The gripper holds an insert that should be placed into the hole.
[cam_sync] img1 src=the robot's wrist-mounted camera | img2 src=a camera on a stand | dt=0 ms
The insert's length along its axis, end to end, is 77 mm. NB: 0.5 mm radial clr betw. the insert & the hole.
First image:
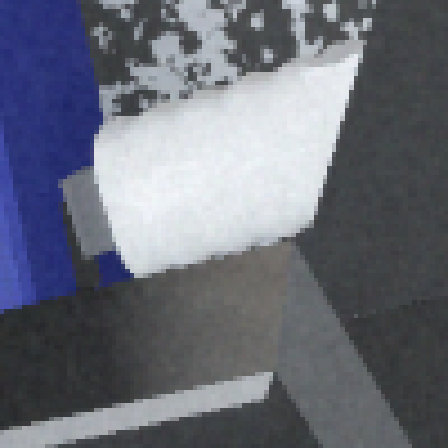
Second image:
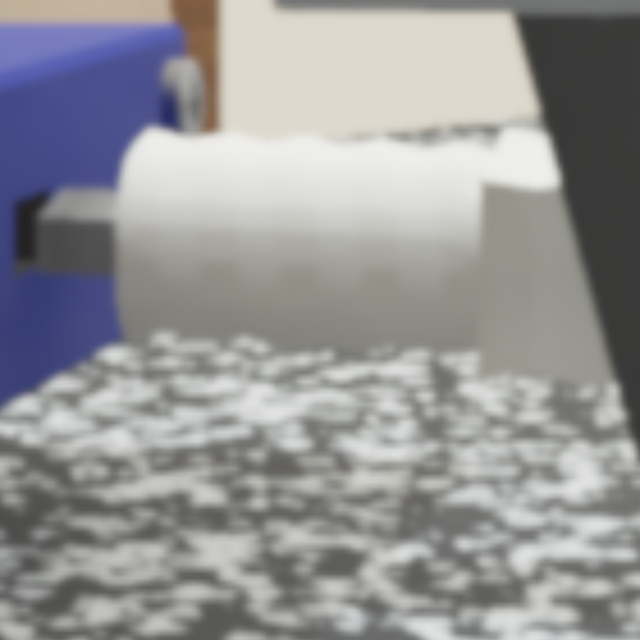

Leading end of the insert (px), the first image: (79, 214)
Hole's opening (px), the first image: (80, 243)
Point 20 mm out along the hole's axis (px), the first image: (262, 197)
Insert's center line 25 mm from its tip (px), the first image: (305, 141)
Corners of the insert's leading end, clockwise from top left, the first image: (59, 181), (75, 170), (99, 245), (83, 258)
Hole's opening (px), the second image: (33, 231)
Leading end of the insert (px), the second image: (50, 230)
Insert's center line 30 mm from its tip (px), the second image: (508, 252)
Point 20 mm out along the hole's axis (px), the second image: (335, 239)
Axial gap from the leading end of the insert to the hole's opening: 0.4 mm
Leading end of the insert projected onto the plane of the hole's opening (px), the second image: (44, 230)
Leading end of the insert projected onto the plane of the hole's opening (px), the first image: (76, 214)
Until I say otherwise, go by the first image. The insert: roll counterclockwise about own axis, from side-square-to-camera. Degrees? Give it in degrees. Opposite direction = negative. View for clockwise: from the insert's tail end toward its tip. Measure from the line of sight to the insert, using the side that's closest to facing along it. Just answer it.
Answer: 10
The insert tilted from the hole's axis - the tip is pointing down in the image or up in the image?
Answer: Down
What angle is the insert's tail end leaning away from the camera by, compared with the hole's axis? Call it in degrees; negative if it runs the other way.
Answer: 1
